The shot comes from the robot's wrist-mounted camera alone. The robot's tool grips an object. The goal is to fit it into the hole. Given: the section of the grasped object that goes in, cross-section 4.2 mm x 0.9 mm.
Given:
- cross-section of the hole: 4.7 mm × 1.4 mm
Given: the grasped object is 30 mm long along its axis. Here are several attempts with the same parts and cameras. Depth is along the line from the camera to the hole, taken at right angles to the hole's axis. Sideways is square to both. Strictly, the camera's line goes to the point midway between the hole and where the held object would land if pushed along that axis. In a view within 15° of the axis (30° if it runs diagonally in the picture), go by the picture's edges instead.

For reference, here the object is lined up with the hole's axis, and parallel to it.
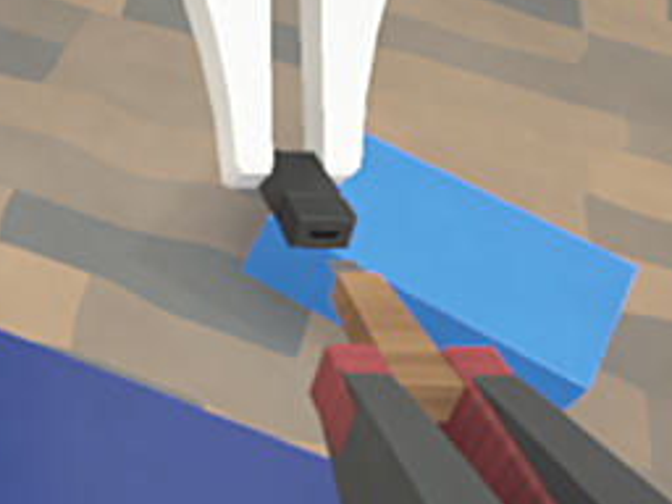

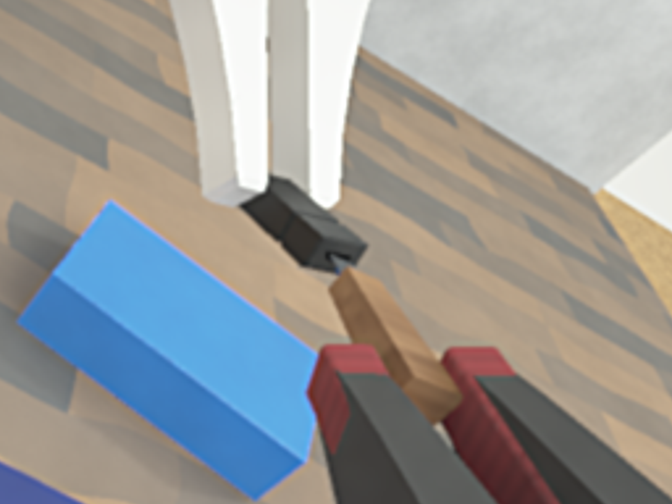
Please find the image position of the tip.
(340, 262)
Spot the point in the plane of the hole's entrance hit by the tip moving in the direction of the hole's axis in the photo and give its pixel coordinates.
(336, 258)

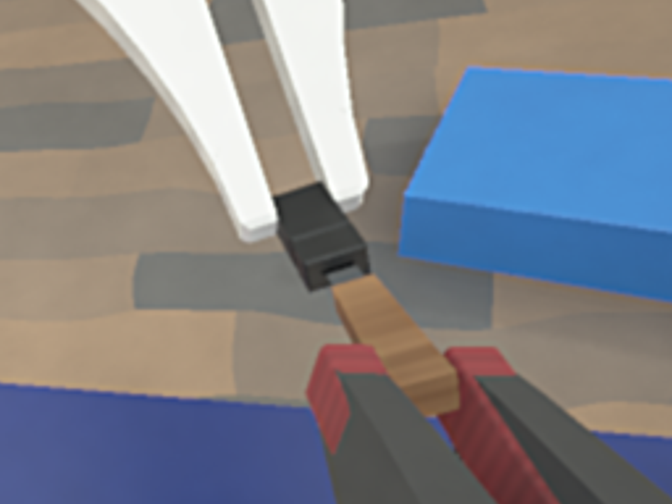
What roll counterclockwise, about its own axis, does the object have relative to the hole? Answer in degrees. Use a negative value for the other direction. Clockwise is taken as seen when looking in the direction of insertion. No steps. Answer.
0
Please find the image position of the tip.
(341, 272)
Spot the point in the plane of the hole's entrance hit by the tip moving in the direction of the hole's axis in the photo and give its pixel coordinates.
(339, 268)

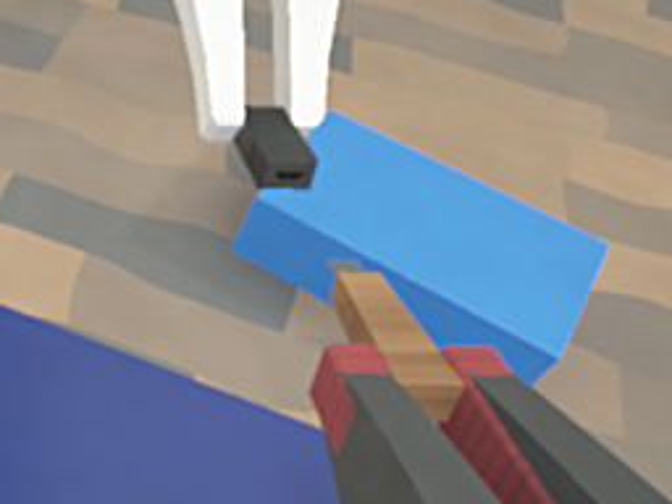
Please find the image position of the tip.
(341, 263)
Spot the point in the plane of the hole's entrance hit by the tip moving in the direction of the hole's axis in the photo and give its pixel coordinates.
(288, 174)

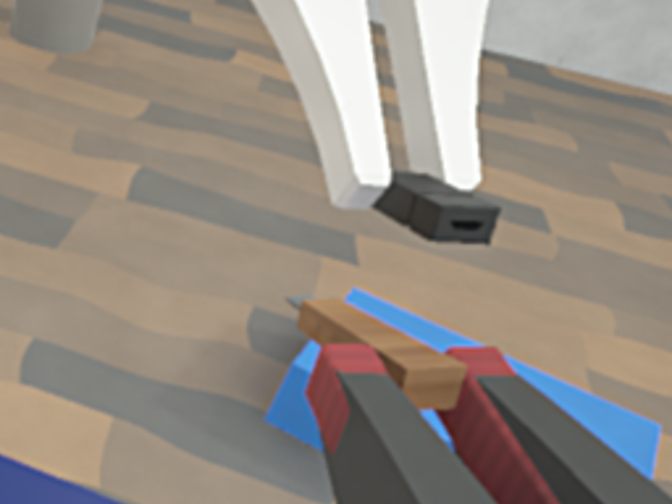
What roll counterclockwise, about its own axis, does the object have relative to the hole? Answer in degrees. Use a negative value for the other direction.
2
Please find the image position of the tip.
(296, 298)
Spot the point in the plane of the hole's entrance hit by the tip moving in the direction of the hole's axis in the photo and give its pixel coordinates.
(295, 297)

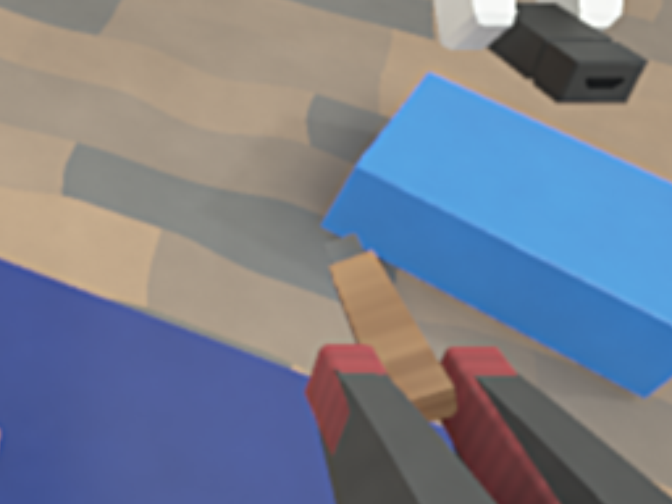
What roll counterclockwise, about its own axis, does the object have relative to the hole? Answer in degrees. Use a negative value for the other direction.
28
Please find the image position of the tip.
(339, 240)
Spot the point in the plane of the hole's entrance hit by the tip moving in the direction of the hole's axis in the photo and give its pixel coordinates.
(339, 239)

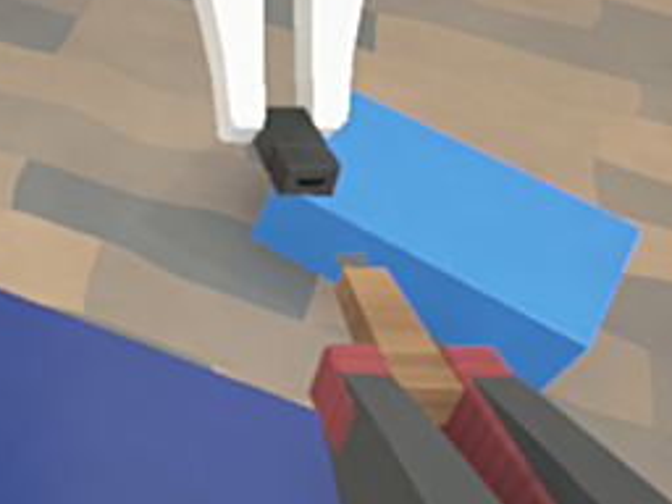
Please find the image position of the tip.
(347, 255)
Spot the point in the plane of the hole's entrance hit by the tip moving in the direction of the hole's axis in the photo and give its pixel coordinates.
(305, 178)

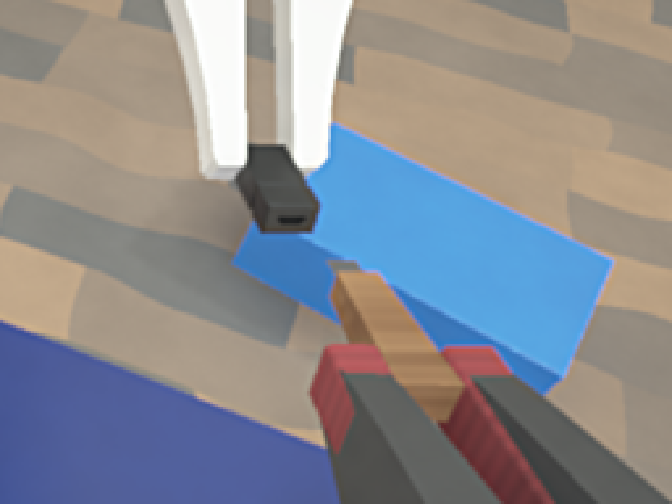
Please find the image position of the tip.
(340, 262)
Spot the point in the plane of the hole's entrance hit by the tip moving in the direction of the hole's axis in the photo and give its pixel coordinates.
(299, 192)
